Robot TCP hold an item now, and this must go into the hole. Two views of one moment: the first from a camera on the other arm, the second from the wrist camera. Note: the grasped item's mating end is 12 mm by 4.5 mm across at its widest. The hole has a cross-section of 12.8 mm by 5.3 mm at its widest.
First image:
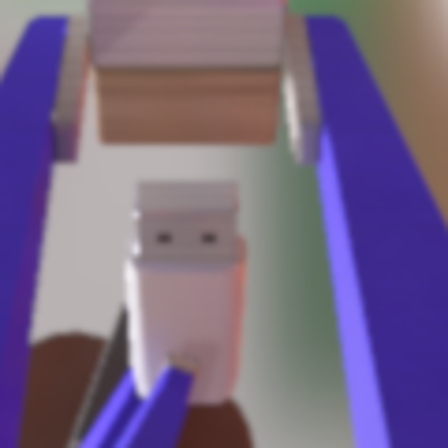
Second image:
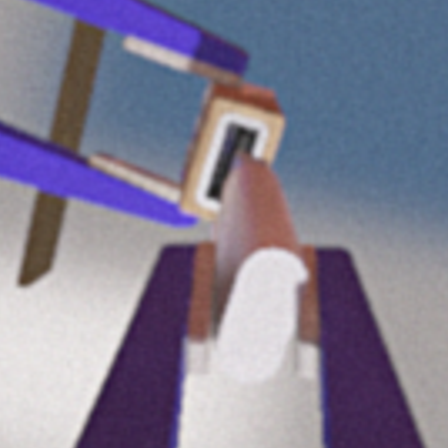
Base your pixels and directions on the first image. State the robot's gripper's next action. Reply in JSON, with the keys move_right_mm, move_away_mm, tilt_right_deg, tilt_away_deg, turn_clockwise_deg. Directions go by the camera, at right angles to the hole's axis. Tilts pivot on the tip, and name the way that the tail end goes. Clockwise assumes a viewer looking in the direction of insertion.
{"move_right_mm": 0.0, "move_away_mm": -0.4, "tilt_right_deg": 0, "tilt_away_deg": 0, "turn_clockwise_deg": 0}
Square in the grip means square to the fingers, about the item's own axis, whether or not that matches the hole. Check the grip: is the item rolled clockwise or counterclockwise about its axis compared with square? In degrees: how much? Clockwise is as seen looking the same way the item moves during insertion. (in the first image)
clockwise, 16°
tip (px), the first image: (186, 195)
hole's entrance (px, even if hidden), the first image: (186, 102)
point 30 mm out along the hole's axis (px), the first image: (186, 245)
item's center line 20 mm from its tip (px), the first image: (186, 279)
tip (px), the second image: (239, 195)
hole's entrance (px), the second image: (231, 164)
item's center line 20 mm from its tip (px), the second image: (246, 235)
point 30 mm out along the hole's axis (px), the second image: (239, 215)
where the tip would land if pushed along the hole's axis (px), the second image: (234, 164)
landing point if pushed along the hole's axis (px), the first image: (186, 99)
